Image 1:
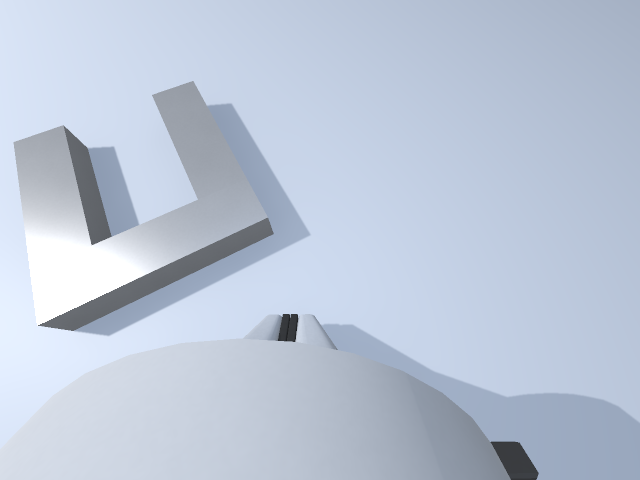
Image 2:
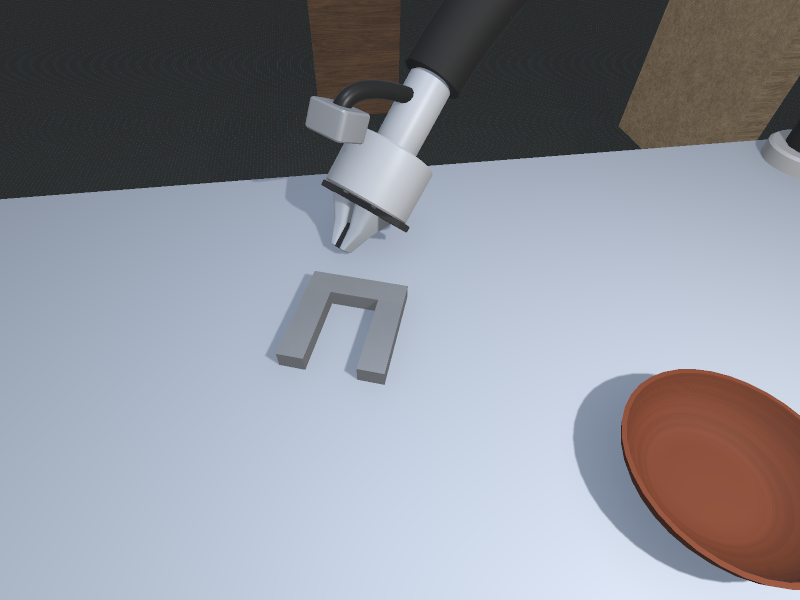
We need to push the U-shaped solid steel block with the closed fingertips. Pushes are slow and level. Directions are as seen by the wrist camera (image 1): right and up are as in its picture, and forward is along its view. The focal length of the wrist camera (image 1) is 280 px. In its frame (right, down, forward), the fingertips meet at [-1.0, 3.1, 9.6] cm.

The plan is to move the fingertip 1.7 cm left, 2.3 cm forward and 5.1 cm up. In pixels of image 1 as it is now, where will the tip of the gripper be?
[256, 193]

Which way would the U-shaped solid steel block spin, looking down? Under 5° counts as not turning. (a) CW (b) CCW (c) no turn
b

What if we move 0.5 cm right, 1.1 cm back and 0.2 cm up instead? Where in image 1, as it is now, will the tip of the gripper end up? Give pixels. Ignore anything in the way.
[304, 335]
